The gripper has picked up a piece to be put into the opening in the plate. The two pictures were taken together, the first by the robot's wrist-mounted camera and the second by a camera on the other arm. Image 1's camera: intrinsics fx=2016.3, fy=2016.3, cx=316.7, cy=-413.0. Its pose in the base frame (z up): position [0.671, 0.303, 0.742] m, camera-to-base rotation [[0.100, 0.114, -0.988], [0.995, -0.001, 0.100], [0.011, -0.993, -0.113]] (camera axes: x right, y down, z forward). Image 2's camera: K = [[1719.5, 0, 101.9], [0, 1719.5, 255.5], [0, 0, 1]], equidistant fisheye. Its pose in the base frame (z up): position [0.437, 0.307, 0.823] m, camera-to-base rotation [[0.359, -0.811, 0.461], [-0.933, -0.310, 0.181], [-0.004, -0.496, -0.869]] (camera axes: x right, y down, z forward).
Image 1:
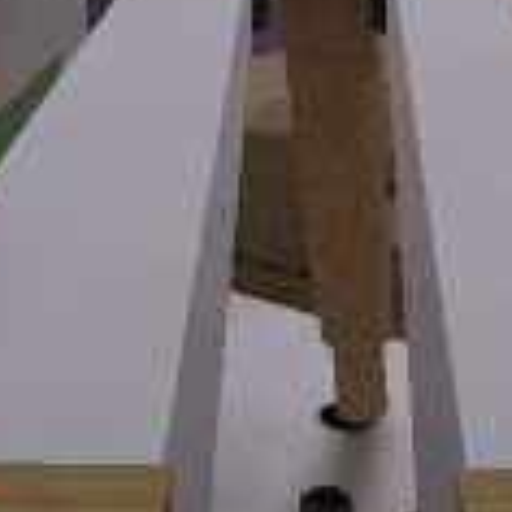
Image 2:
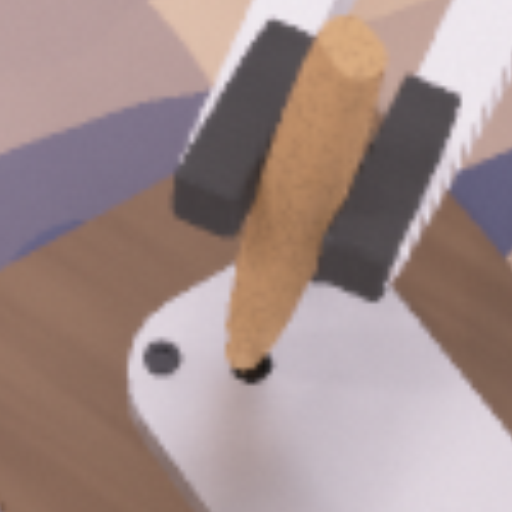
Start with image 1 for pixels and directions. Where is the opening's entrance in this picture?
(347, 415)
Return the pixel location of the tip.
(363, 411)
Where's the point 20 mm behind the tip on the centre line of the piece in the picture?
(341, 166)
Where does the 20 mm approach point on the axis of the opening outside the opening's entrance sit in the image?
(350, 177)
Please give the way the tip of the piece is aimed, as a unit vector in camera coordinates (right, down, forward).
[0.09, 1.00, 0.04]
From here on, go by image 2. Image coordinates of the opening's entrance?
(251, 363)
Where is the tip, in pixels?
(243, 352)
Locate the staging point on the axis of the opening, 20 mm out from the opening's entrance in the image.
(266, 273)
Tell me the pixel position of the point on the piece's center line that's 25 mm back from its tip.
(276, 261)
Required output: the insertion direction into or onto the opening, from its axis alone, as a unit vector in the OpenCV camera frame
[0.00, 0.50, 0.87]
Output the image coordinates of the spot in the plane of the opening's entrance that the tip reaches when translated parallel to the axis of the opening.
(242, 355)
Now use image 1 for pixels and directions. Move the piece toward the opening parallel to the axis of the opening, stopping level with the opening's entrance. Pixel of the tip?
(363, 419)
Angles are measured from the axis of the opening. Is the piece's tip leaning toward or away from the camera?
It's leaning toward the camera.
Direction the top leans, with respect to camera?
Away from the camera.
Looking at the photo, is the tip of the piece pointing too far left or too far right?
It's pointing too far right.
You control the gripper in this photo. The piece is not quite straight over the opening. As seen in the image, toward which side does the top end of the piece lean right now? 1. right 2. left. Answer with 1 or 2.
2
